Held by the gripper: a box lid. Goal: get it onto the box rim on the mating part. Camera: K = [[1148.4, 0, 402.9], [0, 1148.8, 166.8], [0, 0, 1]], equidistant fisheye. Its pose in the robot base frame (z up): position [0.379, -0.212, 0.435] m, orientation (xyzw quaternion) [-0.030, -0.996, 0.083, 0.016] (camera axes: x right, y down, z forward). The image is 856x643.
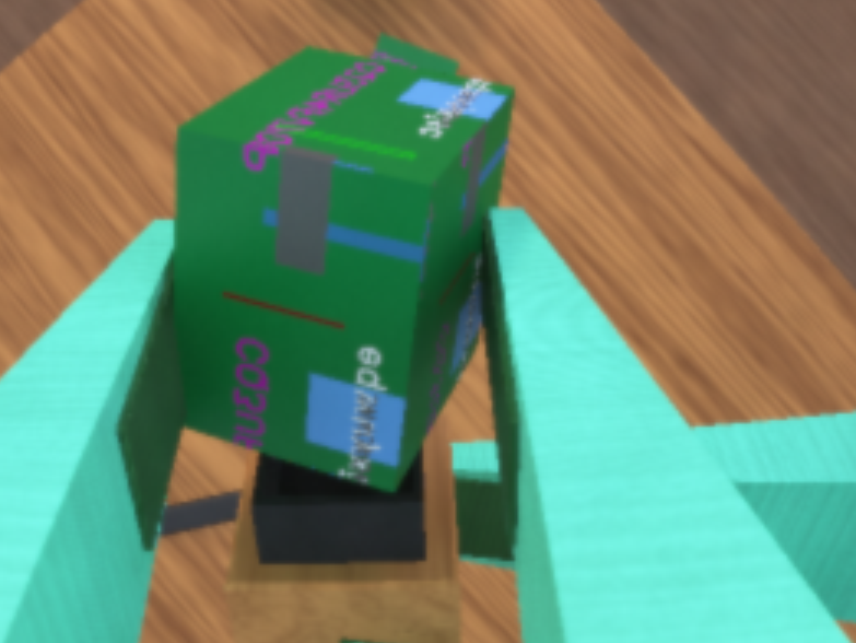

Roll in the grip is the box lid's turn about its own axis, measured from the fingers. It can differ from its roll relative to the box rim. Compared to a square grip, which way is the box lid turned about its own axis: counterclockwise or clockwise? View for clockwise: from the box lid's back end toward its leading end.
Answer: Clockwise
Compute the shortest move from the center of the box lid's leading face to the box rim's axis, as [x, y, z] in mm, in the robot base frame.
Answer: [-0.1, -1.2, -1.9]
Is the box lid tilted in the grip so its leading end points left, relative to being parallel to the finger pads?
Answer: Yes
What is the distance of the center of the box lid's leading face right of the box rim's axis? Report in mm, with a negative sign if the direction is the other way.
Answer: -0.2
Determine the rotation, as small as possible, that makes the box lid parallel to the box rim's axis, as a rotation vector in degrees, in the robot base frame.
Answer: [-1, 4, 7]
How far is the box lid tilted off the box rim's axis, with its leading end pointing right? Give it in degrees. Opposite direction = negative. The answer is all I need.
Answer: -8
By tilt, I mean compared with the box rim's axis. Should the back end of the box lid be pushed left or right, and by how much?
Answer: Left, 8°
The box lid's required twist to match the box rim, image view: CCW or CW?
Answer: CCW
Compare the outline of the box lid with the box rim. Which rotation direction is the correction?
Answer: Counterclockwise
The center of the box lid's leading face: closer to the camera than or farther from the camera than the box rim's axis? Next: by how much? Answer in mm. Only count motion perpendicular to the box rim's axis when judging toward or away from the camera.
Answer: Closer, 2.2 mm
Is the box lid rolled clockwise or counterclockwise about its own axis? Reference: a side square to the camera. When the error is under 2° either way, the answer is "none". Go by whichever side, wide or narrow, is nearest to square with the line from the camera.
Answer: Clockwise
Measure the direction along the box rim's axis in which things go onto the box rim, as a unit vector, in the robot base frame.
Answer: [0.00, 0.83, -0.55]
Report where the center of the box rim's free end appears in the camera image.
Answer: x=341, y=434
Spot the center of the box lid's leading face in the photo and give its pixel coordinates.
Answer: x=335, y=386
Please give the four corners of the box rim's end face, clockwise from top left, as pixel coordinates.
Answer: x=271, y=376, x=420, y=372, x=424, y=501, x=250, y=505
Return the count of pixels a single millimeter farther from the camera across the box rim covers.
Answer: 5.1
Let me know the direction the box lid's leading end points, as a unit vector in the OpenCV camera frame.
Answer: [-0.10, 0.92, 0.38]
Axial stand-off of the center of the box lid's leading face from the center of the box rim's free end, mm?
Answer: 8.5 mm
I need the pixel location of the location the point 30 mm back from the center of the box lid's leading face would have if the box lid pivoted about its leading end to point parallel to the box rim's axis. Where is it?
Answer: x=316, y=139
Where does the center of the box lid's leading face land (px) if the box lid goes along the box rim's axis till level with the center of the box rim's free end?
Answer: x=340, y=446
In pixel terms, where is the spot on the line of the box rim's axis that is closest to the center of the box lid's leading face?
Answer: x=336, y=375
